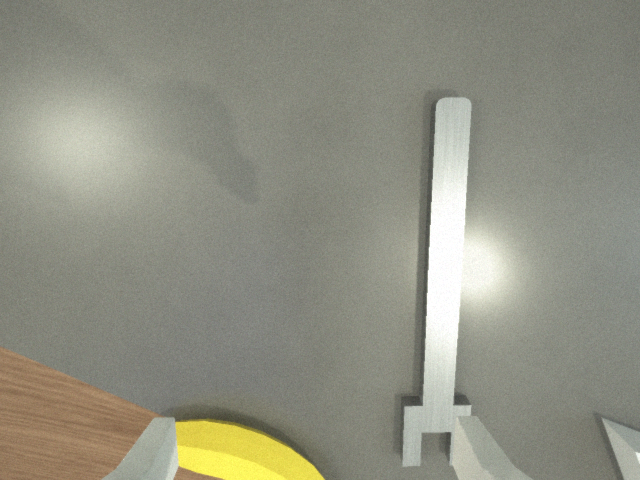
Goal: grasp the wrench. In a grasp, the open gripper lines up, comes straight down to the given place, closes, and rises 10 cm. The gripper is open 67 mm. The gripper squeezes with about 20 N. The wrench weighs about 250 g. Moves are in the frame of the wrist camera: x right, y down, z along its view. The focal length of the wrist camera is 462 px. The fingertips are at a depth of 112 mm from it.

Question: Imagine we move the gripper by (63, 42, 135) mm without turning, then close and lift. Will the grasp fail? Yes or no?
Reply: No
